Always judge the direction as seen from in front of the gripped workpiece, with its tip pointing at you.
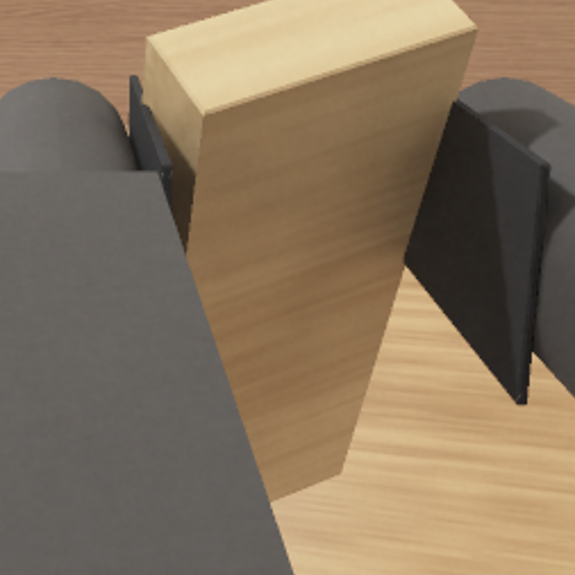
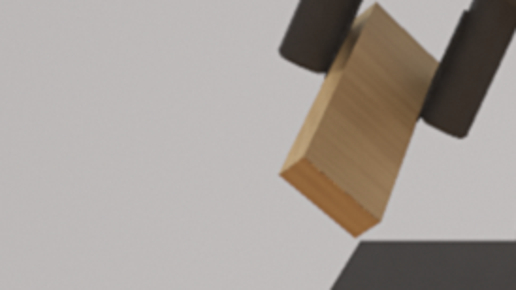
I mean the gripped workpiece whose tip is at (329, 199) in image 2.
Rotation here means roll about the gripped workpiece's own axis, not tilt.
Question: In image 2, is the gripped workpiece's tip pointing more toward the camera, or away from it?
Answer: Toward
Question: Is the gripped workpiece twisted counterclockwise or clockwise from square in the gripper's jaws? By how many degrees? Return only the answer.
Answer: Clockwise, 23°
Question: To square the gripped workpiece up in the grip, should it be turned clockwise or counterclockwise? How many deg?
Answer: Counterclockwise, 23°
